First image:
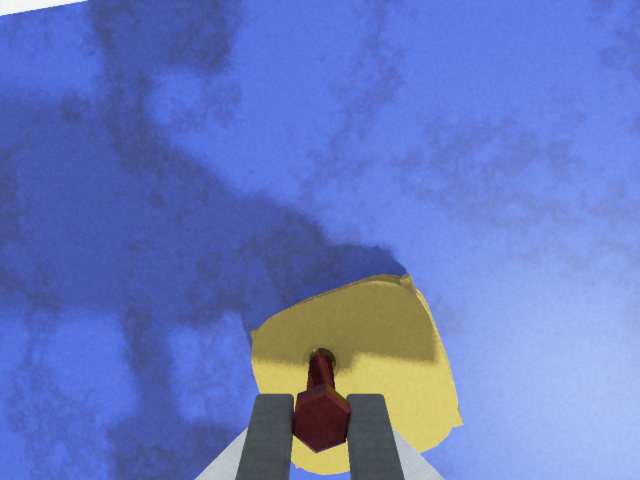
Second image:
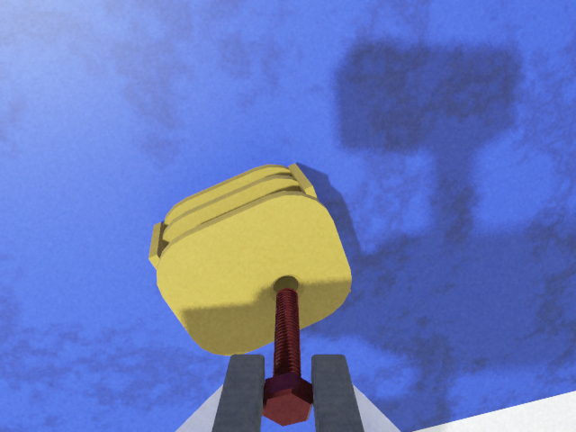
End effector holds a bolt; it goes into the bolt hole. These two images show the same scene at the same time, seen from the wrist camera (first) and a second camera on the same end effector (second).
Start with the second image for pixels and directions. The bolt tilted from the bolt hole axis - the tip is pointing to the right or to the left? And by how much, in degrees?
12.6° right
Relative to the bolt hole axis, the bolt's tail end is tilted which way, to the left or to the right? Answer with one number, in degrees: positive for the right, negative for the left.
-12.6
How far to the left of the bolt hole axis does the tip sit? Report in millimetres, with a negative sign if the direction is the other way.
+0.8
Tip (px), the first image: [320, 365]
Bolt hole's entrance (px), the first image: [320, 363]
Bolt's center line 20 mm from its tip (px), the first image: [320, 385]
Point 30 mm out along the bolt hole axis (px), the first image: [295, 394]
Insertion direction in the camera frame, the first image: [0.23, 0.00, 0.97]
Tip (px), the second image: [287, 296]
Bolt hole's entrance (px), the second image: [287, 289]
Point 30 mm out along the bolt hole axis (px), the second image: [310, 350]
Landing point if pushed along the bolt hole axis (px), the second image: [285, 290]
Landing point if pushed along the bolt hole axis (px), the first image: [323, 362]
